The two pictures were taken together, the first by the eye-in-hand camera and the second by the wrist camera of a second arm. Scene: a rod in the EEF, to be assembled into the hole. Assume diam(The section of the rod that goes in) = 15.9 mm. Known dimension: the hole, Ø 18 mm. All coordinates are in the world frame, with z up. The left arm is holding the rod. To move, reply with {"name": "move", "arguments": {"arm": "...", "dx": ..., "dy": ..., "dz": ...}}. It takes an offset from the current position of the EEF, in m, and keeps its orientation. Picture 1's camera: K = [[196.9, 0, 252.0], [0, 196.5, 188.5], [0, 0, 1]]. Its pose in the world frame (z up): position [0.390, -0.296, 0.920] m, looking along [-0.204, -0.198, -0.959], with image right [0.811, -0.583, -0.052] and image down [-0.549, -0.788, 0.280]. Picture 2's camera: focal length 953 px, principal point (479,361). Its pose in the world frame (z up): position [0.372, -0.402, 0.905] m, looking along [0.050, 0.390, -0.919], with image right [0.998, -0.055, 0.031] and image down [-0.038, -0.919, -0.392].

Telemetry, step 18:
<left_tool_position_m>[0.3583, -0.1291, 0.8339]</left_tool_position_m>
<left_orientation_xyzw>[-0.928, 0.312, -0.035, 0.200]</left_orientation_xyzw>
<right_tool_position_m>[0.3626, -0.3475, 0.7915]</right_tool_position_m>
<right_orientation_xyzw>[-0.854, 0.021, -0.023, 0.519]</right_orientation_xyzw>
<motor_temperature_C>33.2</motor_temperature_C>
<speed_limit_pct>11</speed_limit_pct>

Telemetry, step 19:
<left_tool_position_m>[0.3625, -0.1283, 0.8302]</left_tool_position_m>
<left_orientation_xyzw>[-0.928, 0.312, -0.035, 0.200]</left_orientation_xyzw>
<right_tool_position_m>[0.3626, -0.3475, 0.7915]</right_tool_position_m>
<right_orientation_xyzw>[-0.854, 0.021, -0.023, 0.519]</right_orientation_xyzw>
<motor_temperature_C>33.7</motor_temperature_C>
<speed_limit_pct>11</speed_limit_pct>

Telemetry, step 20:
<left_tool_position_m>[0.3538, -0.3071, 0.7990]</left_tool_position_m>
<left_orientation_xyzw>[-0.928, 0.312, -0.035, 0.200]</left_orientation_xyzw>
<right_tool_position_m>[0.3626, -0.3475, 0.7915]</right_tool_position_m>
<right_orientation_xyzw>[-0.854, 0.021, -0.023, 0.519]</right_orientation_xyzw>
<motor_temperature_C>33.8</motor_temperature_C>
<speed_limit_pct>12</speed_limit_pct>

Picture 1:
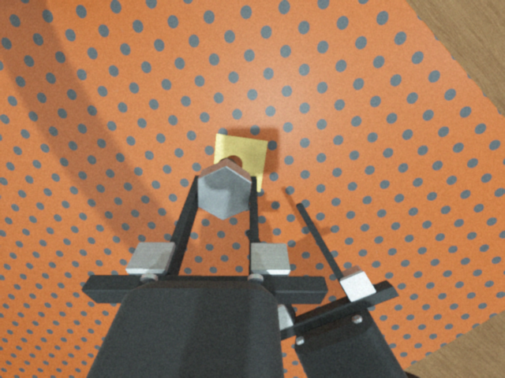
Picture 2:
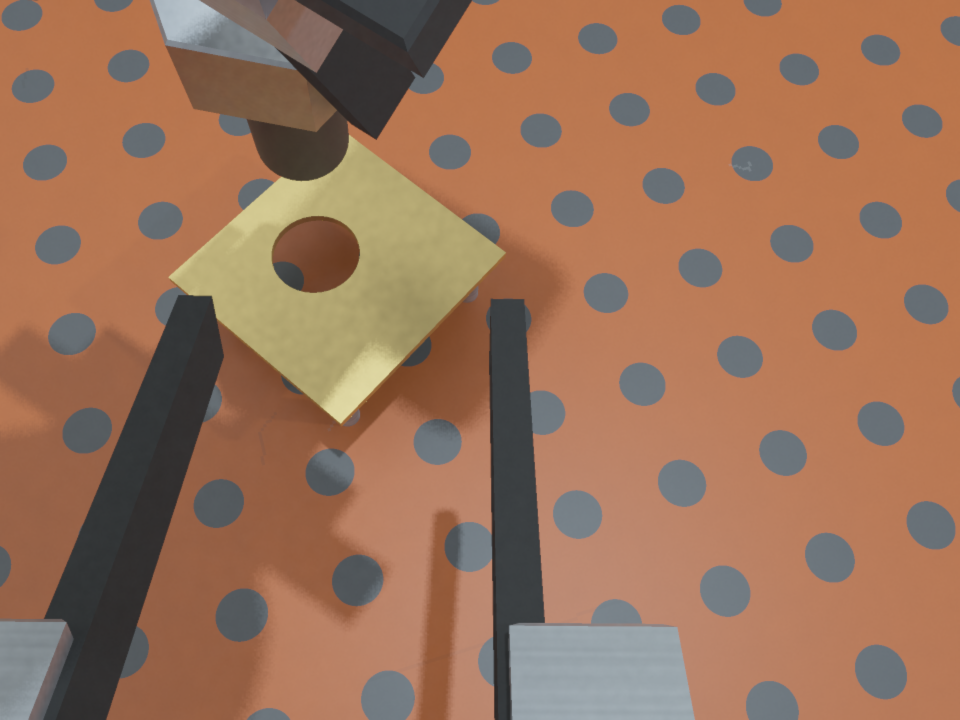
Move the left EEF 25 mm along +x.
{"name": "move", "arguments": {"arm": "left", "dx": 0.0250, "dy": 0.0000, "dz": 0.0000}}
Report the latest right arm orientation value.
[-0.854, 0.021, -0.023, 0.519]
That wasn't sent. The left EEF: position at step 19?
[0.3625, -0.1283, 0.8302]
